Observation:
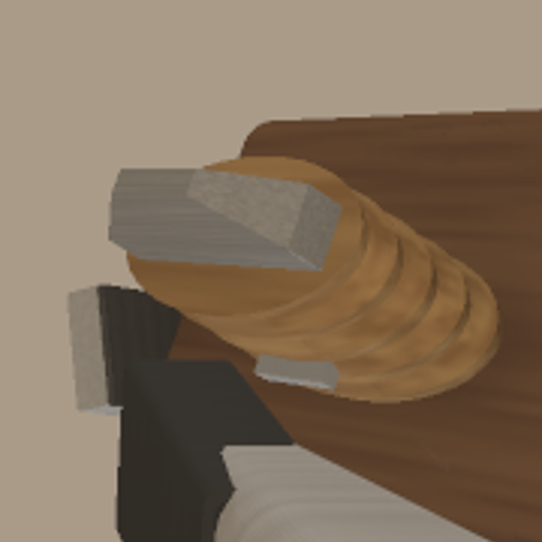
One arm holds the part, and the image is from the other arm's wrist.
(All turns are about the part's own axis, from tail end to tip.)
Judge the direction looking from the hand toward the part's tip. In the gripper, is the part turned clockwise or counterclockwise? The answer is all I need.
counterclockwise
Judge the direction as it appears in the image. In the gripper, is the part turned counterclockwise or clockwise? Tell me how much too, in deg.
clockwise, 17°
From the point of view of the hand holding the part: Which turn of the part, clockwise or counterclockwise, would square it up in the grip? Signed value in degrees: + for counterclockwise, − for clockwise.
-17
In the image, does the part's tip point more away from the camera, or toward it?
toward
